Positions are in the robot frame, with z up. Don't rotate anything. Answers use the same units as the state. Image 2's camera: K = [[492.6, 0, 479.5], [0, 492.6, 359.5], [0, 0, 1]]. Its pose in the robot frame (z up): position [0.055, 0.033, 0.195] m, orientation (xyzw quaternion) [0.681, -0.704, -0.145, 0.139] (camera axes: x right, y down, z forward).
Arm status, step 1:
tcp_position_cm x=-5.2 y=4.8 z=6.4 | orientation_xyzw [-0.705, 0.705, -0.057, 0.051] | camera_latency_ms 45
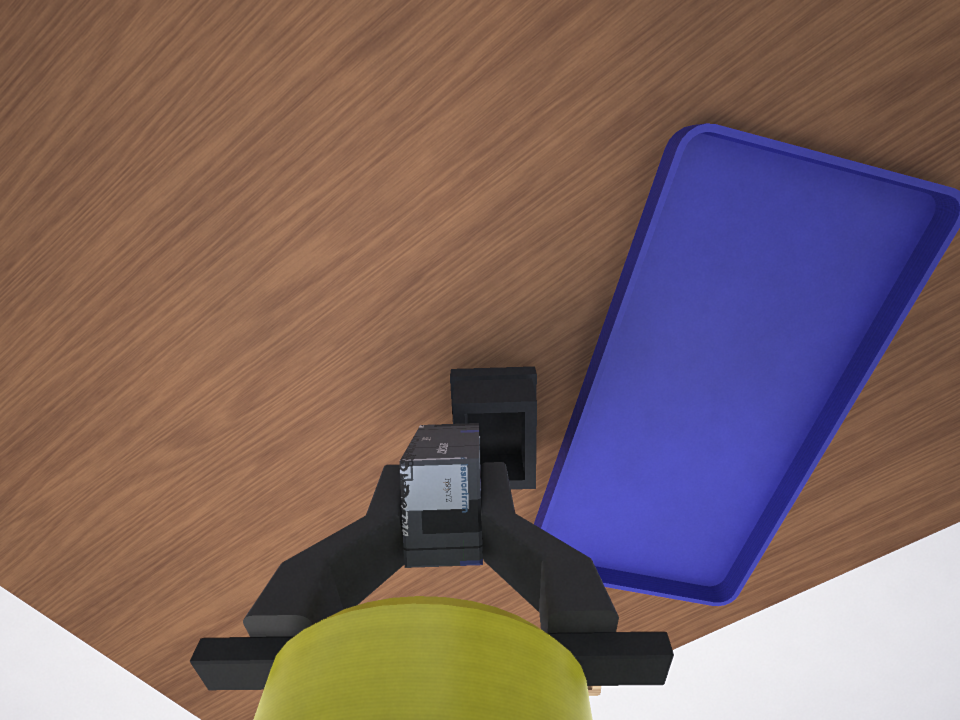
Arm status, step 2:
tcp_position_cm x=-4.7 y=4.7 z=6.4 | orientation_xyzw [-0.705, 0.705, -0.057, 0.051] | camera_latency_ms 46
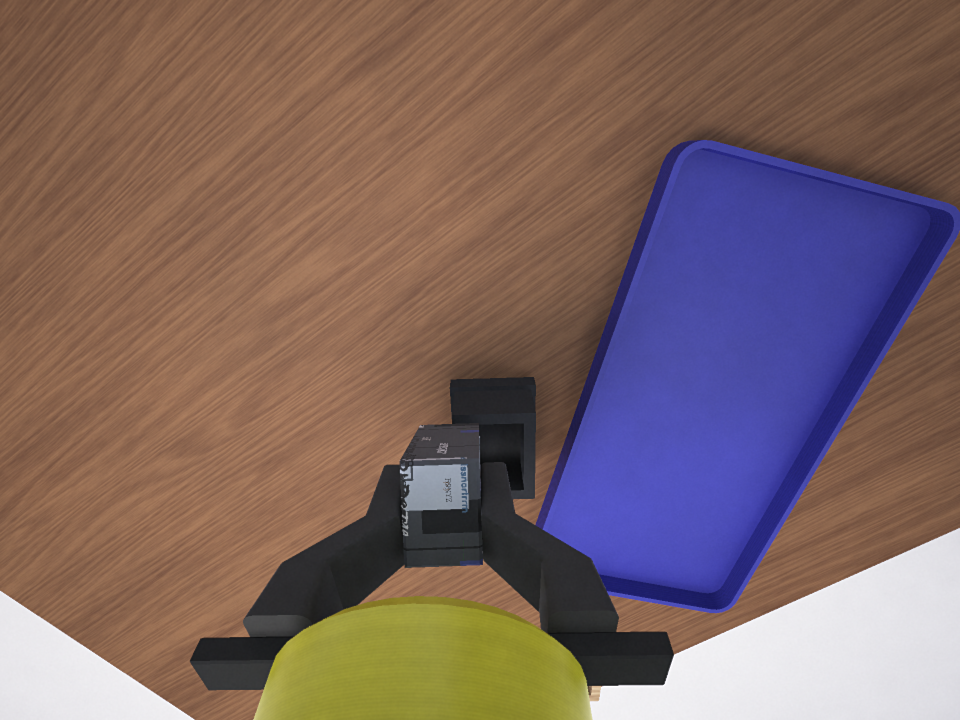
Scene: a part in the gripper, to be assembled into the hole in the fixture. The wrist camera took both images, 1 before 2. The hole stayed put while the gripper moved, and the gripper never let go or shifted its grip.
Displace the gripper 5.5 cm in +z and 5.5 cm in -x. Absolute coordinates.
x=-10.2 y=4.7 z=11.9
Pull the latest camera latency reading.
46 ms
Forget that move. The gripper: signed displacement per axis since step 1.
x=0.5 y=-0.1 z=0.0
